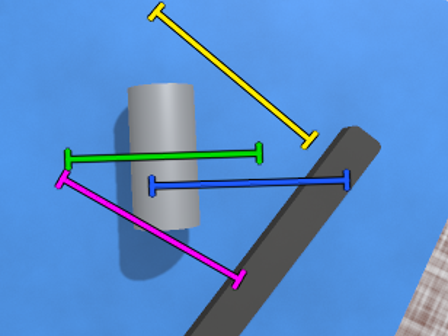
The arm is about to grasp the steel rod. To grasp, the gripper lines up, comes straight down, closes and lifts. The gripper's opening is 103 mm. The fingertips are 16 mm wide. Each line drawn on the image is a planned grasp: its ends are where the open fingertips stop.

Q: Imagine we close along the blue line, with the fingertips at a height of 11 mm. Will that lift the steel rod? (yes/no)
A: no
